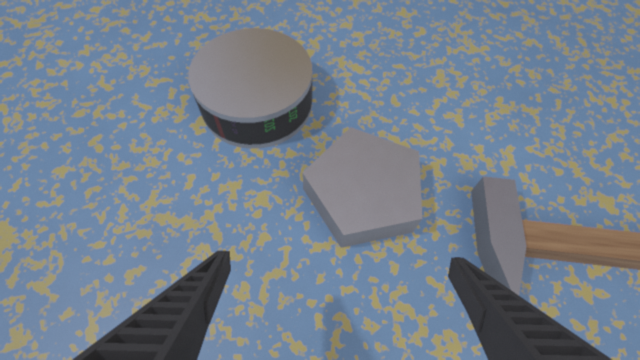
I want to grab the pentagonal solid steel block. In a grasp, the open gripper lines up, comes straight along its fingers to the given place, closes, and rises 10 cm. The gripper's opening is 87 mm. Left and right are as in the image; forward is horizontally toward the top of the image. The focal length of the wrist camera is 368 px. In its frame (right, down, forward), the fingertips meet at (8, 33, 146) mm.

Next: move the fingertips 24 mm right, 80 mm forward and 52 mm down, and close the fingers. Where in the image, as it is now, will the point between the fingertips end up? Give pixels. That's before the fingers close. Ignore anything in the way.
(368, 162)

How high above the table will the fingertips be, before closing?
25 mm

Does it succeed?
No
